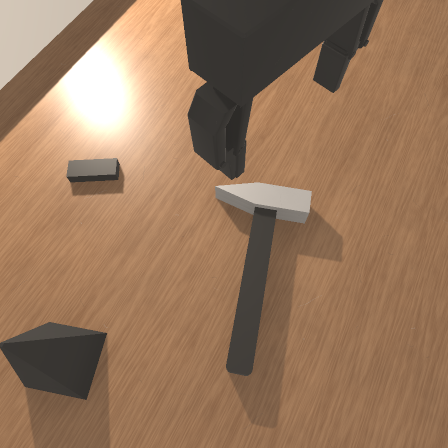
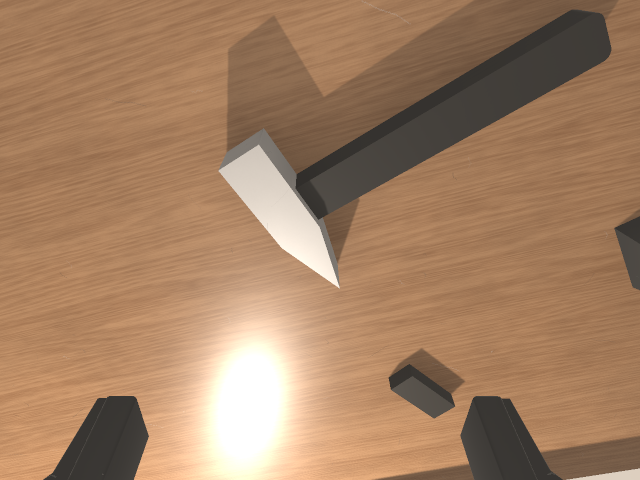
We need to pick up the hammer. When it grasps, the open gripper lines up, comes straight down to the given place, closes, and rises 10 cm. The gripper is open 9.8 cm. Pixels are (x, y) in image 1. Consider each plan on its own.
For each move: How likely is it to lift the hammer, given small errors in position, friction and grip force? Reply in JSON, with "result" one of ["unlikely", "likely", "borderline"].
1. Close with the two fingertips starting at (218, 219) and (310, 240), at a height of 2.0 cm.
{"result": "borderline"}
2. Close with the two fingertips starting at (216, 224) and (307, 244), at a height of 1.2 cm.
{"result": "likely"}
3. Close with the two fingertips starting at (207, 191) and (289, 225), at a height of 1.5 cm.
{"result": "likely"}
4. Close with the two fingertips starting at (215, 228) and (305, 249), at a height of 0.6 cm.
{"result": "likely"}
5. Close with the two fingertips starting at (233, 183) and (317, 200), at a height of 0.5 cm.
{"result": "unlikely"}
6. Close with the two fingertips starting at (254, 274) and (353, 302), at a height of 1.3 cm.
{"result": "unlikely"}
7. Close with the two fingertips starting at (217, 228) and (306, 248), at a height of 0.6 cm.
{"result": "likely"}
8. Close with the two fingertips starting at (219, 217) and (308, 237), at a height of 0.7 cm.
{"result": "likely"}
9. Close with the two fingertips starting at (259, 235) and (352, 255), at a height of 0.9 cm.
{"result": "unlikely"}
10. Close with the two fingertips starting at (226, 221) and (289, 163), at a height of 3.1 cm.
{"result": "unlikely"}
